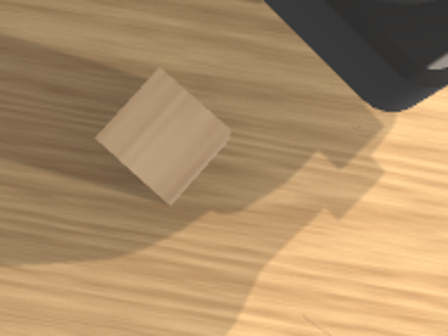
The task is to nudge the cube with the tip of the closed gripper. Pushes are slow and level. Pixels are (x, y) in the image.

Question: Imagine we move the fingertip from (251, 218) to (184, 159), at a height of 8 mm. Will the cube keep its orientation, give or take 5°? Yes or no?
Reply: Yes
